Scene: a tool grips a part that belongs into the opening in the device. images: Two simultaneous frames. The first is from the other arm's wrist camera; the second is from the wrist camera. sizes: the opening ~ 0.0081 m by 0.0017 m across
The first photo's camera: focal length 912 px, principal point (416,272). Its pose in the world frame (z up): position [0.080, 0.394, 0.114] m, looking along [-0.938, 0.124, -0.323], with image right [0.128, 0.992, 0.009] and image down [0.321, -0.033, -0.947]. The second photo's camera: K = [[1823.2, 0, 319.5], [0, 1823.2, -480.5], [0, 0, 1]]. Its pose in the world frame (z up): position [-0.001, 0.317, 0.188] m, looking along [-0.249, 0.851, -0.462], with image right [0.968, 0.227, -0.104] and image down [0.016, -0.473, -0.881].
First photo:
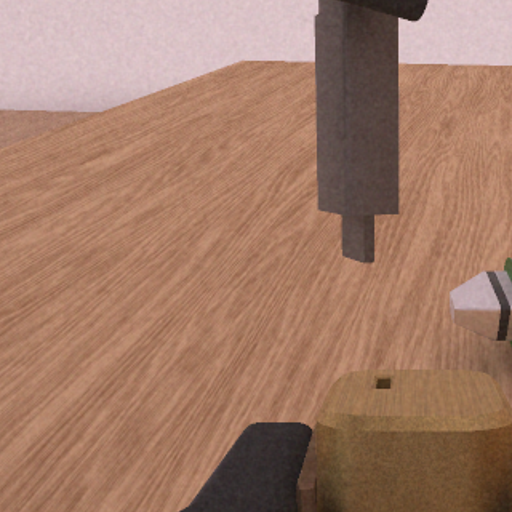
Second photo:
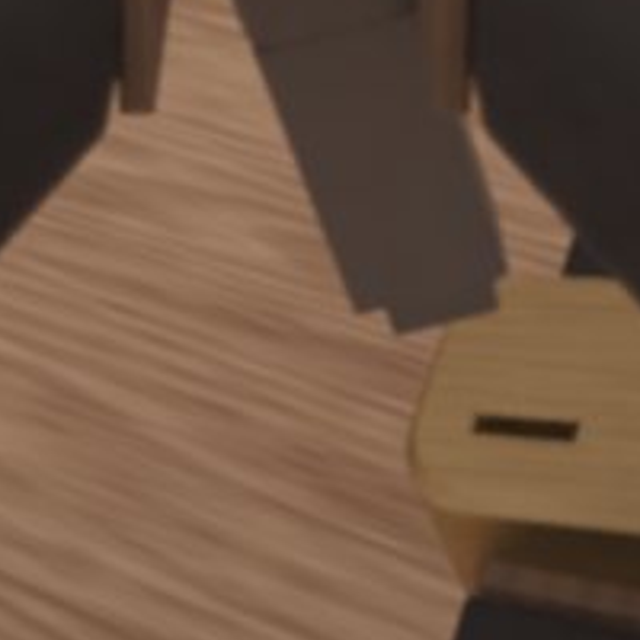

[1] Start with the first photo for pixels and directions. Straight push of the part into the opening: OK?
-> Not yet. Tilt the part's tail end 4° away from the camera, pivoting on its tip. Roll it 24° clockwise, as seen from its tail end. Shift the part 3.0 mm right. Then guide it straight in.
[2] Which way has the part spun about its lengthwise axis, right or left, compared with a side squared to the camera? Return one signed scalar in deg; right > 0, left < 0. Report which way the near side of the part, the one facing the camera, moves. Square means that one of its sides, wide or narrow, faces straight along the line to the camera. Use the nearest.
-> 20
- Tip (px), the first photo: (357,259)
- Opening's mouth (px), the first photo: (383,381)
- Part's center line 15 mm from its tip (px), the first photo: (356,131)
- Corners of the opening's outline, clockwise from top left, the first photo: (377,375), (391,375), (389,388), (374,388)
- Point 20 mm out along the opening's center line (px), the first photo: (383,214)
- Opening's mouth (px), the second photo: (523,424)
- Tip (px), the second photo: (447,316)
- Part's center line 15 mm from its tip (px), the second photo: (389,157)
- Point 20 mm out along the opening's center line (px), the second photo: (435,226)
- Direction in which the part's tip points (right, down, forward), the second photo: [0.28, 0.87, 0.39]
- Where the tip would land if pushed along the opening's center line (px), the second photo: (512,460)
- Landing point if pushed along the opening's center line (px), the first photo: (358,381)
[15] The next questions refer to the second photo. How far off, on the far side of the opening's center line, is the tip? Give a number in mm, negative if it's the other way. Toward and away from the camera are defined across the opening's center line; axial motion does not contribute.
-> -2.4
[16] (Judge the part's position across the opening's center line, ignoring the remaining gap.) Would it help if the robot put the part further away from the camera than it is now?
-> Yes
